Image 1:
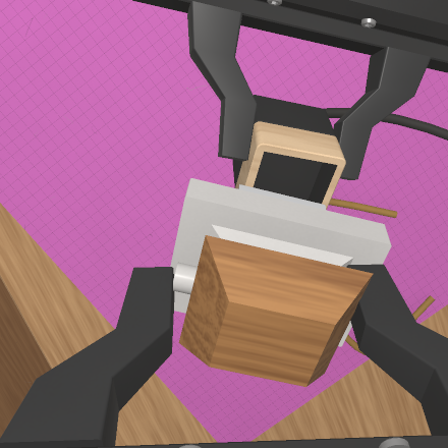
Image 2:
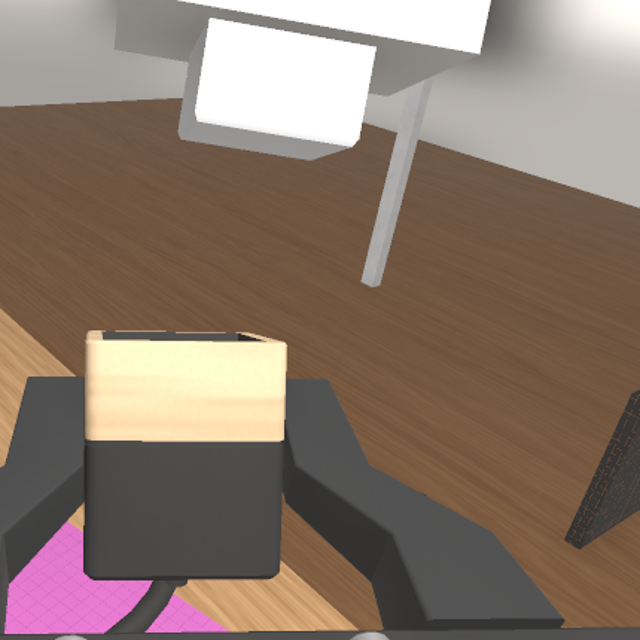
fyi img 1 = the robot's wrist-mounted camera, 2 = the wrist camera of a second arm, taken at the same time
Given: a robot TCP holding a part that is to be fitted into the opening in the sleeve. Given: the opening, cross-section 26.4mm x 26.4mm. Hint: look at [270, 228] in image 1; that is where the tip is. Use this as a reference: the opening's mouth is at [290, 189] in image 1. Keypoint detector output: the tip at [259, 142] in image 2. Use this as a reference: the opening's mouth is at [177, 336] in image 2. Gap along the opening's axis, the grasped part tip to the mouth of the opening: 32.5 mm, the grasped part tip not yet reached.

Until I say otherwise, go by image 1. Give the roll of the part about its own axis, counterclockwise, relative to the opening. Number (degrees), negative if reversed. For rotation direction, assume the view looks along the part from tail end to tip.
0
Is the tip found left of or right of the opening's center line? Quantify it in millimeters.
left, 8 mm
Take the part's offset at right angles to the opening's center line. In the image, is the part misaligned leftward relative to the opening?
Yes
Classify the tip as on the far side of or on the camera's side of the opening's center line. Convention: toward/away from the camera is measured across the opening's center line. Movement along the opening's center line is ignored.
camera's side
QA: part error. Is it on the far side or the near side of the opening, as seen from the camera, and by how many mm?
Near side, 11 mm
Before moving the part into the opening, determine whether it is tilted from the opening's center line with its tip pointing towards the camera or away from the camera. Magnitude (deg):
away, 7°
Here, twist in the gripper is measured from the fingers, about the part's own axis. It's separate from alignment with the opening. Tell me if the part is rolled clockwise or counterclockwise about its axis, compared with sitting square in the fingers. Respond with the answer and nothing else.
clockwise
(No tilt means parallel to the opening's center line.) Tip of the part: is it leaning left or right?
Right.
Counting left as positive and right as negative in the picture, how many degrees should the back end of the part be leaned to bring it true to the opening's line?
-5°
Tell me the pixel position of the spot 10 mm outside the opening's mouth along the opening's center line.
[293, 206]
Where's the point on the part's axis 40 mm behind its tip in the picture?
[270, 319]
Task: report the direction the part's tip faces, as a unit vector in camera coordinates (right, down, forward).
[0.05, -0.56, 0.83]
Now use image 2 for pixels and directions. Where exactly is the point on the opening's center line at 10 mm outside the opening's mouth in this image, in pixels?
[178, 278]
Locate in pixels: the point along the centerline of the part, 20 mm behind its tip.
[280, 16]
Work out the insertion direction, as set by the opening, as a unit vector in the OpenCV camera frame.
[-0.02, 1.00, 0.08]
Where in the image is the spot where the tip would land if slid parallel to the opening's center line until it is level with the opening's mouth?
[253, 339]
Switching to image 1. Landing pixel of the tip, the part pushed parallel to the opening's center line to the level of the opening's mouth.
[261, 169]
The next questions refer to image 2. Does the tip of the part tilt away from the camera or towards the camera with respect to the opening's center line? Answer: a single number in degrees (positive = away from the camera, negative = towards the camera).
3
